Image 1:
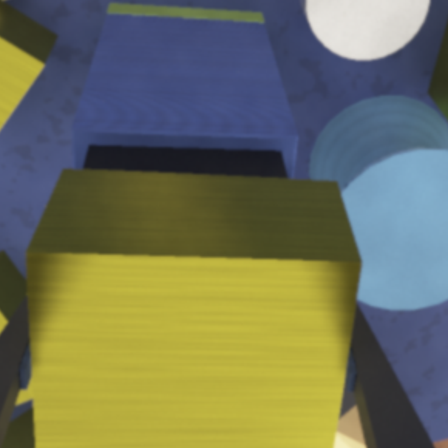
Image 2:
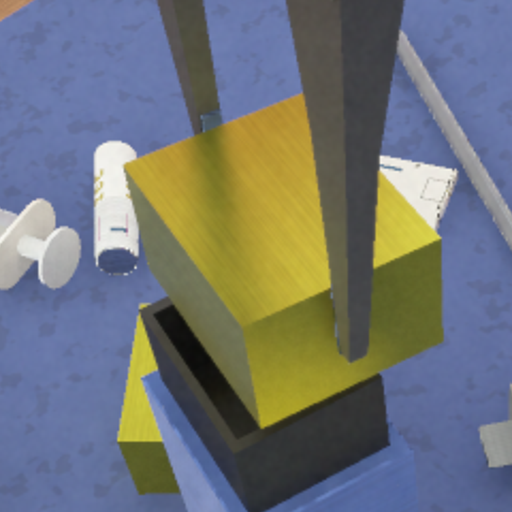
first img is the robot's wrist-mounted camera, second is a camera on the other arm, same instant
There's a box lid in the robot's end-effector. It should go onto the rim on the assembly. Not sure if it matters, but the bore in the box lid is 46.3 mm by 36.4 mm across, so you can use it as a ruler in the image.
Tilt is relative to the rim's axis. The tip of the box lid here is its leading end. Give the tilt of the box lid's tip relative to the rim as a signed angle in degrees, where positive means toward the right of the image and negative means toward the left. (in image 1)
+3°
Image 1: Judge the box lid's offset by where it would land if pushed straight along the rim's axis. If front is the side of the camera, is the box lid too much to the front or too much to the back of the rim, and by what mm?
Too much to the front, 8 mm.
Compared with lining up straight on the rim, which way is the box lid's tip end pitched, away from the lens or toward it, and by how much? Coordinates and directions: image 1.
Away from the lens, 3°
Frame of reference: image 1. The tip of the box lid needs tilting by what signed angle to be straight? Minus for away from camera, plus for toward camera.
+3°
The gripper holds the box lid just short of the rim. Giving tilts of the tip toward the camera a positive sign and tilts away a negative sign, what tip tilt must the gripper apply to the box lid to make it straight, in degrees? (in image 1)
+3°
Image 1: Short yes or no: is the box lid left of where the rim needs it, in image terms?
No
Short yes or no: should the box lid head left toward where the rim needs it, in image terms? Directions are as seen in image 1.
Yes
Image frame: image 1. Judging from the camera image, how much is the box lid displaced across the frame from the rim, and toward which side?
3 mm toward the right
